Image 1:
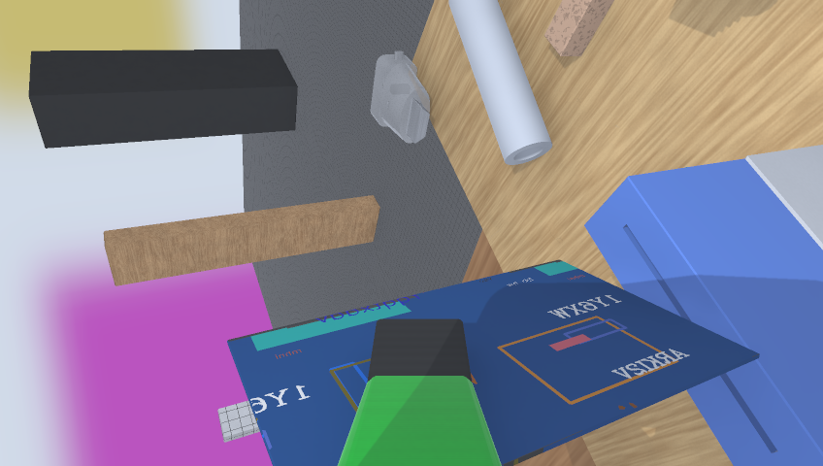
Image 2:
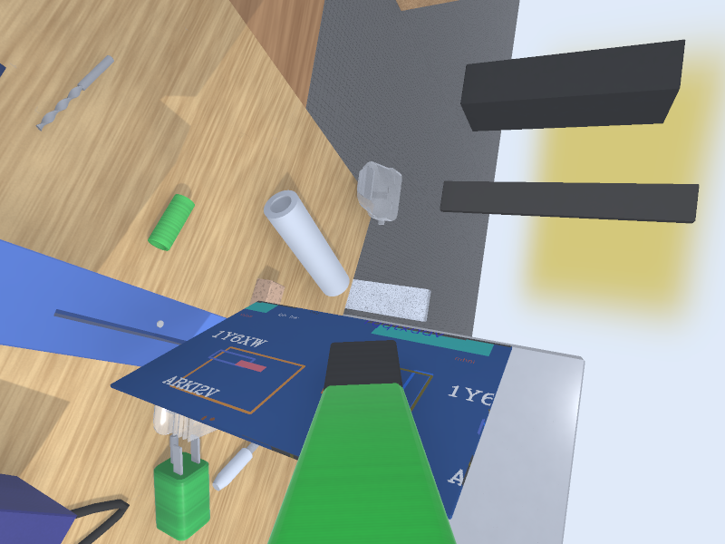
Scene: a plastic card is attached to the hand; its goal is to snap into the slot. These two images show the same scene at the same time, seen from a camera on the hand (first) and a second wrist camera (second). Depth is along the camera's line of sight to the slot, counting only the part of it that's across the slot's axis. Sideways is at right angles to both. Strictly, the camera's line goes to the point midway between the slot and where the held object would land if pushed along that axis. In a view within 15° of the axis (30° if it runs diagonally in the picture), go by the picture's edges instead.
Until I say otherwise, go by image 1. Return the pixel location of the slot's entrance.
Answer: (691, 327)
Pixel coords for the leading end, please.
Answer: (641, 299)
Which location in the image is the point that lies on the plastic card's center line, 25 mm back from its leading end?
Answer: (556, 326)
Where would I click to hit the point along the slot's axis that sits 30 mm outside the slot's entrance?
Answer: (587, 362)
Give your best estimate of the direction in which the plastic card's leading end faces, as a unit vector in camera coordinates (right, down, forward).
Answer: [0.88, -0.16, 0.44]
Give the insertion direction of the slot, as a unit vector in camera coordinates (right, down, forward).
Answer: [0.89, -0.15, 0.43]
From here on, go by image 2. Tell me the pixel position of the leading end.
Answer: (197, 336)
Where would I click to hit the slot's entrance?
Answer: (155, 336)
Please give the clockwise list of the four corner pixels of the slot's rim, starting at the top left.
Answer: (59, 309), (220, 349), (219, 354), (56, 316)
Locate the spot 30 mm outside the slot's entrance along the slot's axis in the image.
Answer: (233, 357)
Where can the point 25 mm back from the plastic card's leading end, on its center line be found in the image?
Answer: (261, 352)
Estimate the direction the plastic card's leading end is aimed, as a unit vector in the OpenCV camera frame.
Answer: [-0.88, -0.11, 0.46]
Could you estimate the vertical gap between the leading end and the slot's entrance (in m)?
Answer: 0.0053
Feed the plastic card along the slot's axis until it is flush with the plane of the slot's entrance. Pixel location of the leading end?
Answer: (185, 333)
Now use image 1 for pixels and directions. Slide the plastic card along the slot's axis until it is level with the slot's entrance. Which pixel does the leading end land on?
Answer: (657, 294)
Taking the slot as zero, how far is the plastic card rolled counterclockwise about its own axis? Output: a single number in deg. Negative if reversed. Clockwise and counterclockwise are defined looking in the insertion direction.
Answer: +39
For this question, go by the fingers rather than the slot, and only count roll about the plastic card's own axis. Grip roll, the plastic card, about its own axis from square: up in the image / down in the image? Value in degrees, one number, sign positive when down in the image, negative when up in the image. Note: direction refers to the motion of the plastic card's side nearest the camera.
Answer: -1
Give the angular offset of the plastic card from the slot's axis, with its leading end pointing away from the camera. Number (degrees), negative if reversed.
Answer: 0
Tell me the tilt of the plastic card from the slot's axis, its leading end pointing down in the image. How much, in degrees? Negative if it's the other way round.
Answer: -1
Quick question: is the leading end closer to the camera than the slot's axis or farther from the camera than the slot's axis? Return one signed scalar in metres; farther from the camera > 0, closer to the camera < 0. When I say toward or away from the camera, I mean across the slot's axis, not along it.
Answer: +0.0051
